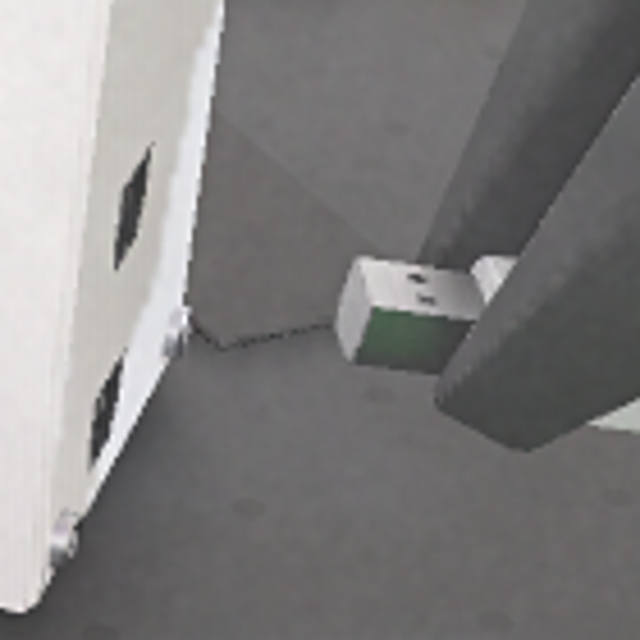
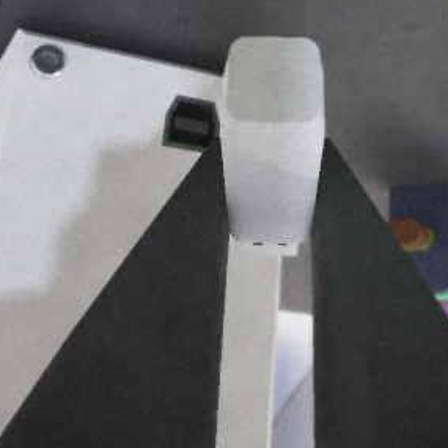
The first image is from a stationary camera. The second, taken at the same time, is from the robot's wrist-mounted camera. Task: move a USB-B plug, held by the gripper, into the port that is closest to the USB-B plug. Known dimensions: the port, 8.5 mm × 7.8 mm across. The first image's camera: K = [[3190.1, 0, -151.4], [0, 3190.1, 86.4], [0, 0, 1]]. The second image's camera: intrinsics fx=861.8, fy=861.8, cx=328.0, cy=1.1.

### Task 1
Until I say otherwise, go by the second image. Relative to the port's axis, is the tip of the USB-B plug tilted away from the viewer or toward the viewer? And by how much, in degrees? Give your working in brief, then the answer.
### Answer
Tip at (270, 231)
30 mm back along its center line: (272, 148)
If it were straight, that would be at (374, 194)
The difference has a component of 67.7 px toward the viewer
At about 6.98 px/mm, that's 67.7 / 6.98 = 9.7 mm
Its tail end leans asin(9.7 / 30) = 19° that way, so its tip points away from the viewer
So: away, 19°
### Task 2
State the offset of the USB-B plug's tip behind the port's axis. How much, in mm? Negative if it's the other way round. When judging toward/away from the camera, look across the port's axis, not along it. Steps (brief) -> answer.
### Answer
The second image: tip at (270, 231), port at (178, 257)
The first image: tip at (352, 313), port at (131, 210)
Let g be the gap along the axis, d the offset away from the second image's camera, and s the offset downward in the second image
s ≈ 1.2 mm
In the second image it looks 14.0 mm out along the axis: 0.36 g + 0.93 d - 0.01 s = 14.0
In the first image it looks 21.9 mm out along the axis: 0.98 g - 0.11 d - 0.15 s = 21.9
Solving: g = 23.2 mm, d = 6.1 mm
So: +6.1
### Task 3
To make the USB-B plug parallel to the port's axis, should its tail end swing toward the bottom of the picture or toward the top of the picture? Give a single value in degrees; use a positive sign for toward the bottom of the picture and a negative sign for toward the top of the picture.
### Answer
+18
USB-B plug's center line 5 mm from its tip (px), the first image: (403, 320)
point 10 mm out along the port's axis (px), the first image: (232, 235)
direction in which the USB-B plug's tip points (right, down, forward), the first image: [-0.97, -0.15, -0.17]
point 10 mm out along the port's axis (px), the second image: (199, 249)
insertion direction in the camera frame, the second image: [-0.48, 0.37, 0.80]
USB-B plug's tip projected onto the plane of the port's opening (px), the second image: (212, 252)
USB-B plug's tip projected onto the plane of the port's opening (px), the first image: (111, 253)
